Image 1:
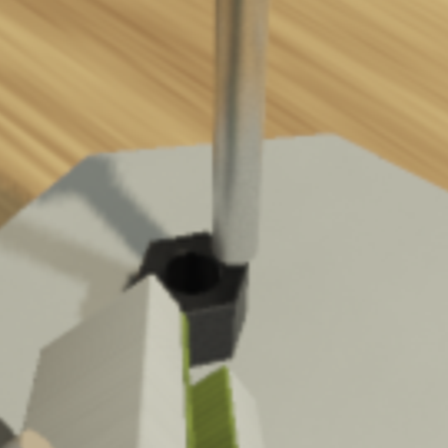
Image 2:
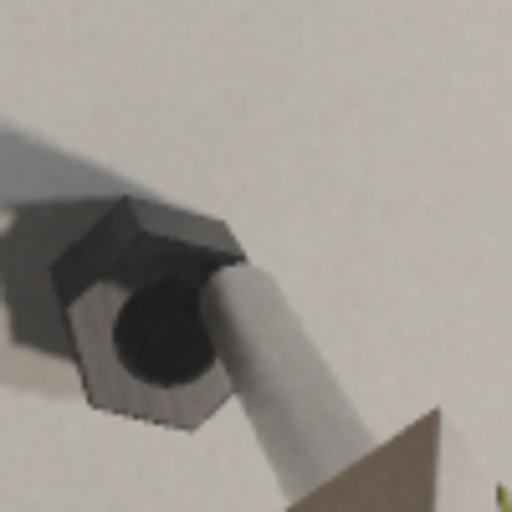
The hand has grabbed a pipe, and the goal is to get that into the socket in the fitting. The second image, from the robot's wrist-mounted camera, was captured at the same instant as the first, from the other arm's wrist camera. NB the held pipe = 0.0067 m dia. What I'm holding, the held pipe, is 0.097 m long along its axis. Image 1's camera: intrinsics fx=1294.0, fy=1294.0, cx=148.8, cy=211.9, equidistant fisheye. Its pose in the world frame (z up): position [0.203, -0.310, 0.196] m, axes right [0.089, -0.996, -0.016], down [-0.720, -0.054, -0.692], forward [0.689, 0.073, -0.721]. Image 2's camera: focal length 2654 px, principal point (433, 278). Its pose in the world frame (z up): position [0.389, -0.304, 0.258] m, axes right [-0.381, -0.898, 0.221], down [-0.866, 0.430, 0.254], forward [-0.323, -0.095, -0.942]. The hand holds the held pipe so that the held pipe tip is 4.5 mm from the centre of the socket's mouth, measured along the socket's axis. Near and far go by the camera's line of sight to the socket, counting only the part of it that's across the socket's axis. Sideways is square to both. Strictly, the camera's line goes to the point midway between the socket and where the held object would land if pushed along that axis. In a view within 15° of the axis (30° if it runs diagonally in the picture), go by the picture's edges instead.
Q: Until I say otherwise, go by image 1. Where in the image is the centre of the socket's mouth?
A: (191, 271)
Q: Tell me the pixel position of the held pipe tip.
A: (234, 247)
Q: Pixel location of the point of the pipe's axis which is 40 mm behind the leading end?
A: (241, 13)
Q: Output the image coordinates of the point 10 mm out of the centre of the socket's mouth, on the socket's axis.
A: (192, 223)
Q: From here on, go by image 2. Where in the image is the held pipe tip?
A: (241, 305)
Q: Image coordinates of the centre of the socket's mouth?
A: (169, 334)
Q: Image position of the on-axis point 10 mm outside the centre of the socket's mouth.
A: (185, 370)
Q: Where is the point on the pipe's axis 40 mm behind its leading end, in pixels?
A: (318, 445)
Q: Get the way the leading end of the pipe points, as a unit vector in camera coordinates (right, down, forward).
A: [-0.19, -0.21, 0.96]
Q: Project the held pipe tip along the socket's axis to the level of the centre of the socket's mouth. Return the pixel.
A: (232, 291)
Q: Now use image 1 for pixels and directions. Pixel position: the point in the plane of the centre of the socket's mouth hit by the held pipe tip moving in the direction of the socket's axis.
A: (233, 268)
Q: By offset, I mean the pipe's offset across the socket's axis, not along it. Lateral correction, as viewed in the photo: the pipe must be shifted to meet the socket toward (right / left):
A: Left
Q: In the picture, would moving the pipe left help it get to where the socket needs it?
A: Yes
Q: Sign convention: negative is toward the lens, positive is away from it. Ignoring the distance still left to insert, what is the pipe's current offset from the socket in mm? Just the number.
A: 0.8
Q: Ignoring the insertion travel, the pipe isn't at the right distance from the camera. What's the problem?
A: It's too far from the camera.
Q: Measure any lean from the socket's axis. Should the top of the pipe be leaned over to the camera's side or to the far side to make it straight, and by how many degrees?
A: To the camera's side, 3.0 degrees.
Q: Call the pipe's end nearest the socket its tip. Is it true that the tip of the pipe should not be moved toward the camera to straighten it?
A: Yes
